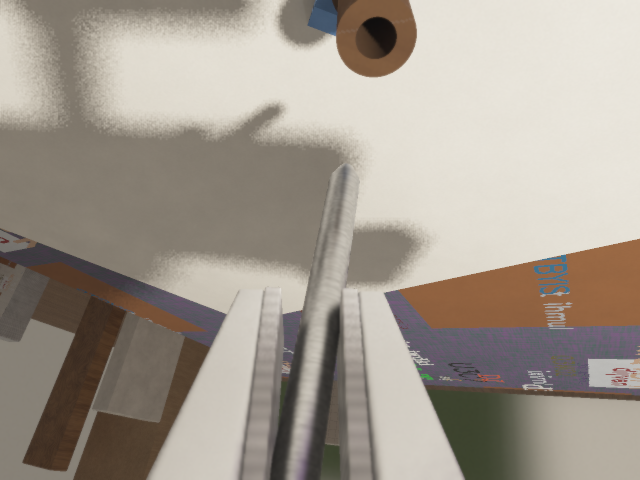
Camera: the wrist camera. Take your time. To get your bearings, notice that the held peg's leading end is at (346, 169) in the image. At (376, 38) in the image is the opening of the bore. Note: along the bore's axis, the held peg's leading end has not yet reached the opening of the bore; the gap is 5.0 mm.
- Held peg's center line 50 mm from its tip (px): (306, 406)
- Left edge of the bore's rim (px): (355, 40)
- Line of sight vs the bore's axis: 20.7°
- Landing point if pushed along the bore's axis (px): (346, 155)

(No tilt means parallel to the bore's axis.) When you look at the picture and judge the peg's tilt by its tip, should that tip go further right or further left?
The tip should go further left.

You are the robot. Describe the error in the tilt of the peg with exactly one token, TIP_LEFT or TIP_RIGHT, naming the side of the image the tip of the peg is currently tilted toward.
TIP_RIGHT

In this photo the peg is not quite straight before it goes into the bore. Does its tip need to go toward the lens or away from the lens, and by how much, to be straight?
Away from the lens, 2.6°

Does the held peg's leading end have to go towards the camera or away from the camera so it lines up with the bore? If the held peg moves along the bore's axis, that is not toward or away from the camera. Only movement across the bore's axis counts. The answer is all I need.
Towards

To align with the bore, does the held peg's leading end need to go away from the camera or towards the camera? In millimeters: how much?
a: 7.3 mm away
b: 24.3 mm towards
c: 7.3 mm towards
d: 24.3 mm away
b
